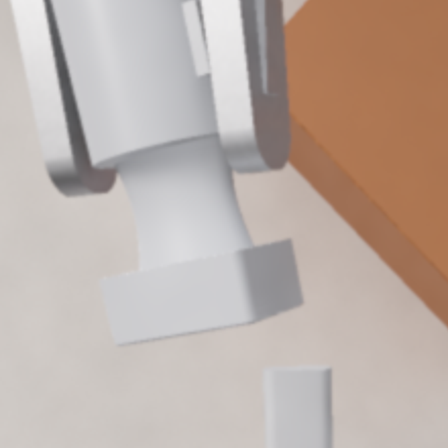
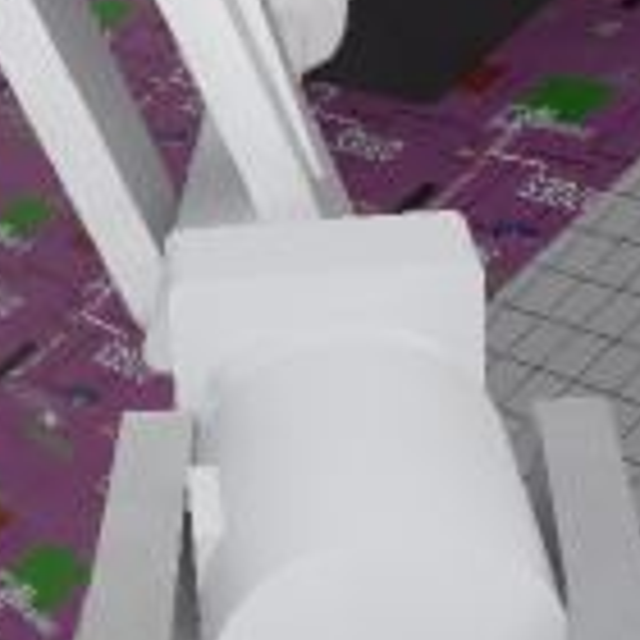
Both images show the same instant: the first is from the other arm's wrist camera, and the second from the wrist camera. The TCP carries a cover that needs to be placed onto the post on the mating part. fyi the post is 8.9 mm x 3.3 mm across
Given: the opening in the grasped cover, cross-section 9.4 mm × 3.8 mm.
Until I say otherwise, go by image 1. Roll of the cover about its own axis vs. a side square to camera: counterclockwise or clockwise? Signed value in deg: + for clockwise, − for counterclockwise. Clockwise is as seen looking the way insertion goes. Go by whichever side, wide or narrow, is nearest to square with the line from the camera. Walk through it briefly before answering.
Across its leading end, its midline runs from (145, 337) to (282, 313)
Square to the camera, that would run from (131, 343) to (290, 308)
So it's rolled about 31° clockwise
=> 31
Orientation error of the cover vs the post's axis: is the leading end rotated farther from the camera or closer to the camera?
closer
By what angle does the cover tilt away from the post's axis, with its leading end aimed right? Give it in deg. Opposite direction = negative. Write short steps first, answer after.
Leading end at (210, 325)
30 mm back along its center line: (153, 70)
If it were straight, that would be at (196, 64)
The difference has a component of 43.7 px left
At about 8.58 px/mm, that's 43.7 / 8.58 = 5.1 mm
Its back end leans asin(5.1 / 30) = 10° that way, so its leading end points right
=> 10
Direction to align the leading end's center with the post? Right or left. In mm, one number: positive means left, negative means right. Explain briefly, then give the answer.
Leading end at (210, 325), post at (296, 368)
Gap along the axis ≈ 5.7 mm
Pushed straight on, it lands at (213, 371)
Its miss has a component of 83.5 px left
Scale that way ≈ 7.8 px/mm
Offset = 83.5 / 7.8 = 10.7 mm
=> -10.7
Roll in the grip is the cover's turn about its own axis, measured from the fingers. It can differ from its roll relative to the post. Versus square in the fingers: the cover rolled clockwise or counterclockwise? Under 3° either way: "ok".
ok
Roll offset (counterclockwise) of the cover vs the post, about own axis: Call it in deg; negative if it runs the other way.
-25
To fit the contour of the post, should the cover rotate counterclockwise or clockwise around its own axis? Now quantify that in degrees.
25° counterclockwise
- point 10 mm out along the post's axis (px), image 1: (294, 288)
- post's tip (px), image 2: (198, 339)
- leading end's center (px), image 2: (318, 318)
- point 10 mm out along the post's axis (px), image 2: (181, 413)
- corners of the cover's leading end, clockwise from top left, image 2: (161, 229), (465, 207), (465, 401), (178, 424)
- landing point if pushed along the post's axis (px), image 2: (324, 277)
